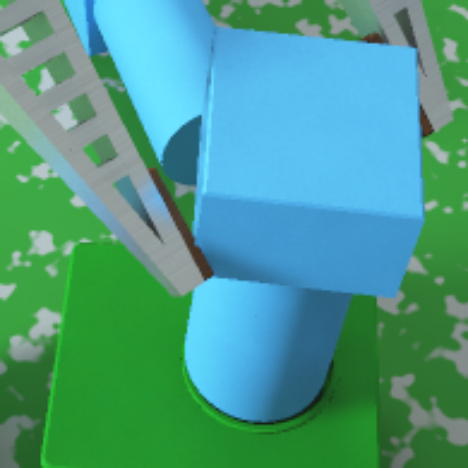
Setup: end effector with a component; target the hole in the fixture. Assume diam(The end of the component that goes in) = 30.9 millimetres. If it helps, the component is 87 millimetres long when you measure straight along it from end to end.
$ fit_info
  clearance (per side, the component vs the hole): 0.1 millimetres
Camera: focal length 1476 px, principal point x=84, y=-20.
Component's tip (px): x=255, y=354
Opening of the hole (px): x=260, y=359
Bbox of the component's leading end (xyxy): [184, 290, 326, 421]
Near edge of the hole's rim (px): x=258, y=424
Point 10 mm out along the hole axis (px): x=261, y=334
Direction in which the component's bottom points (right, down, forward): [-0.03, 0.66, 0.75]
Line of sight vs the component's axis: 28.2°
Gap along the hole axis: 2 mm
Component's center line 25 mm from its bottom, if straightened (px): x=257, y=287
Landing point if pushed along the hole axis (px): x=255, y=359
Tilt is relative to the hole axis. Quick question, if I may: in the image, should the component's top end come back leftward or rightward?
It should come back 5.9° leftward.
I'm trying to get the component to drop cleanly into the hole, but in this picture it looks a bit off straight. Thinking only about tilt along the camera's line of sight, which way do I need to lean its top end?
Away from the camera
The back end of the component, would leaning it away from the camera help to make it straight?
Yes
